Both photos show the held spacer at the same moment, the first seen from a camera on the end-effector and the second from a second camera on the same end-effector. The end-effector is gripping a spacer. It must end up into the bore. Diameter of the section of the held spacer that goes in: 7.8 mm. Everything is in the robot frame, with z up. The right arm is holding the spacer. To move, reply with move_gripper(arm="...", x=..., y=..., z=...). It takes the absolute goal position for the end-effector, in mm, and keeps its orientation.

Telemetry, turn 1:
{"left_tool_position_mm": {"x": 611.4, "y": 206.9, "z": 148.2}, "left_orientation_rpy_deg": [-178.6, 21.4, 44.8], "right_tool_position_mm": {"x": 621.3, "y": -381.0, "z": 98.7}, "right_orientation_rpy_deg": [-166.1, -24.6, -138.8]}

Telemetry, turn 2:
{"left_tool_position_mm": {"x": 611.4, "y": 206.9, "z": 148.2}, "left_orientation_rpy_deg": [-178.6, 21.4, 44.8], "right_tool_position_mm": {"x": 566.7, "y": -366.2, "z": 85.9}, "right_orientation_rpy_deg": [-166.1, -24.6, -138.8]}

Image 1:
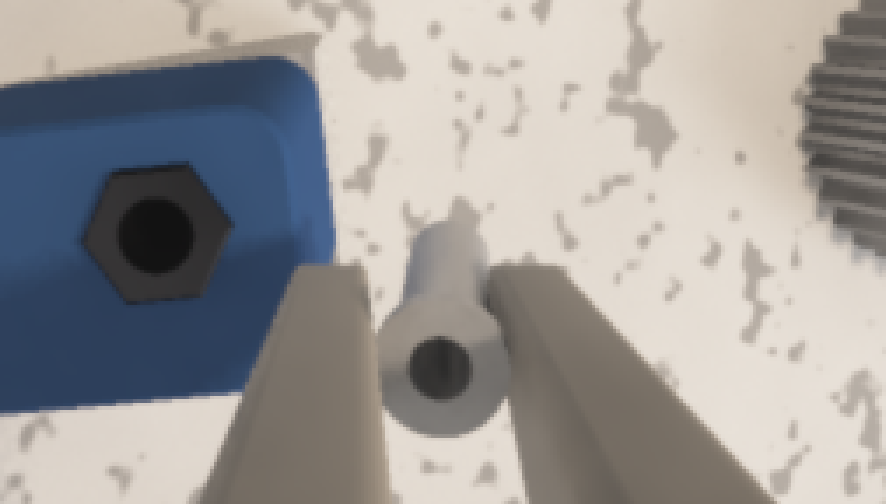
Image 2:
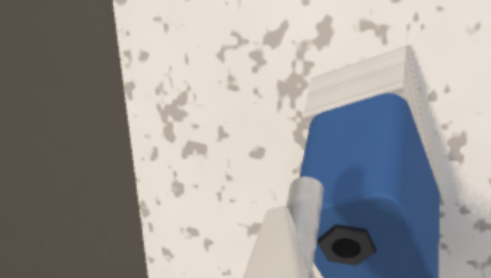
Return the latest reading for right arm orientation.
[-166.1, -24.6, -138.8]
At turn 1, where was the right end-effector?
{"x": 621.3, "y": -381.0, "z": 98.7}
